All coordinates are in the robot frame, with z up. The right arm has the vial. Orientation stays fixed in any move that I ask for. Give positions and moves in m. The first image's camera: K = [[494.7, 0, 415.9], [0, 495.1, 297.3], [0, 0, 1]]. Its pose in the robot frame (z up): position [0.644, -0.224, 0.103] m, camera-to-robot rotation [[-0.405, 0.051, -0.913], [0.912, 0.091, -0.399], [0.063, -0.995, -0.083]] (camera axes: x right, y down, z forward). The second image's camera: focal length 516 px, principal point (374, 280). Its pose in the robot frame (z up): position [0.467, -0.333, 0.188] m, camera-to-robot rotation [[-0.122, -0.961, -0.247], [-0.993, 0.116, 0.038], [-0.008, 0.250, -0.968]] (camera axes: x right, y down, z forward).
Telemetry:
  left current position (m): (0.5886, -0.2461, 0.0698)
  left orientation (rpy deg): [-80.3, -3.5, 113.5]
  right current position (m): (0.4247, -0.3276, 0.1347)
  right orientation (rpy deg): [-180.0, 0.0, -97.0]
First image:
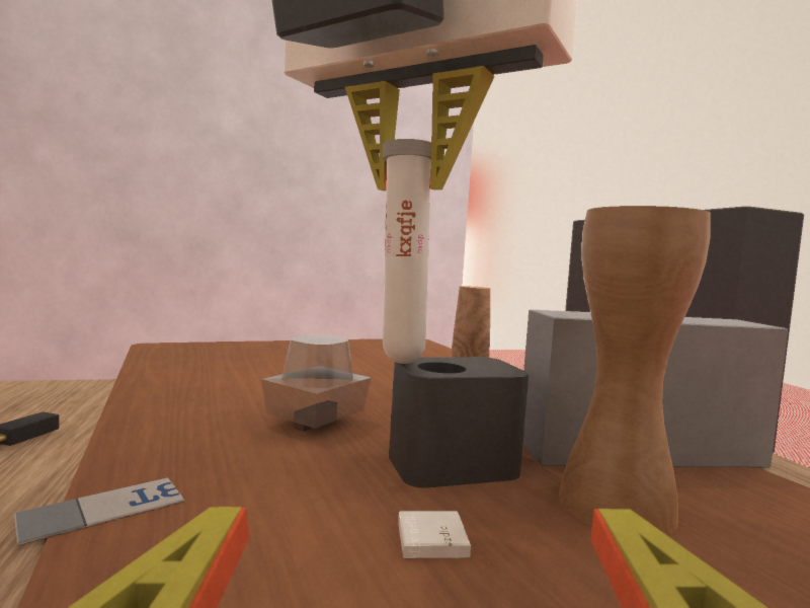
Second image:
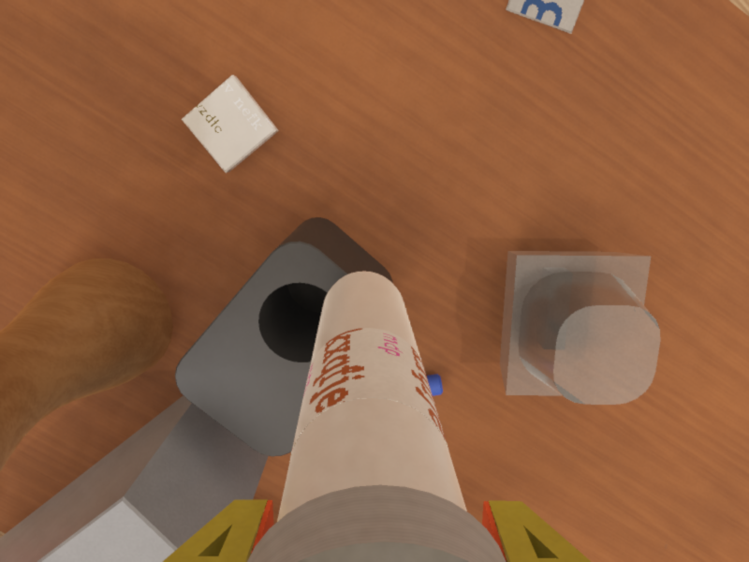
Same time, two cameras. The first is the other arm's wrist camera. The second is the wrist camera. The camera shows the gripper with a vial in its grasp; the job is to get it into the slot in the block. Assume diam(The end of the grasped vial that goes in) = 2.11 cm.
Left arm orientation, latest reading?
[-80.3, -3.5, 113.5]
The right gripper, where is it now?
(0.4247, -0.3276, 0.1347)
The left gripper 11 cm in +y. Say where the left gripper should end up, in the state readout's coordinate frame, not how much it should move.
(0.5886, -0.1361, 0.0698)
